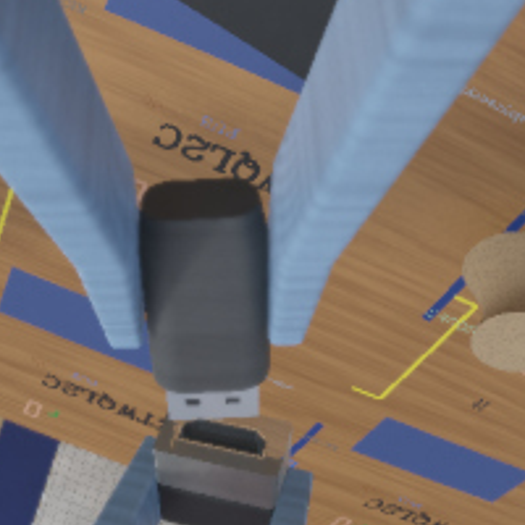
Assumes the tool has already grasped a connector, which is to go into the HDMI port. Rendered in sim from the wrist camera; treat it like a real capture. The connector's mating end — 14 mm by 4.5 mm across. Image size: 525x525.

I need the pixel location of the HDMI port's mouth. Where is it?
(223, 435)

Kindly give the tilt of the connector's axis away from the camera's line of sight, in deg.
41.7°

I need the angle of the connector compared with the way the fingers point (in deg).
21.9°

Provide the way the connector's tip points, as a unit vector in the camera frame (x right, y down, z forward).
[0.04, 0.75, 0.66]

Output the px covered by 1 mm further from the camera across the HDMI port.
4.8

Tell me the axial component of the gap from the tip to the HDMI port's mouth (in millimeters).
8.6 mm

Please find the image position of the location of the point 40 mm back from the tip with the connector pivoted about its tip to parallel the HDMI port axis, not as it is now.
(210, 216)

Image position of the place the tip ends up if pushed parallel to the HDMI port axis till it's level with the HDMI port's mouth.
(214, 440)

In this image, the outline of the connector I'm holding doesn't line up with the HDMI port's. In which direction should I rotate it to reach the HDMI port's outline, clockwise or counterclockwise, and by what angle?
Clockwise, 17.1°.

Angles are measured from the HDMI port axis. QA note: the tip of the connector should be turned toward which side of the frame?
Left

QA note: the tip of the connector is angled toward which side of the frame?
Right

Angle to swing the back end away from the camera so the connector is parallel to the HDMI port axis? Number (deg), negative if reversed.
-3.8

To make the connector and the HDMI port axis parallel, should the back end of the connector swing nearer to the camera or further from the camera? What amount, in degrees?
nearer, 3.8°
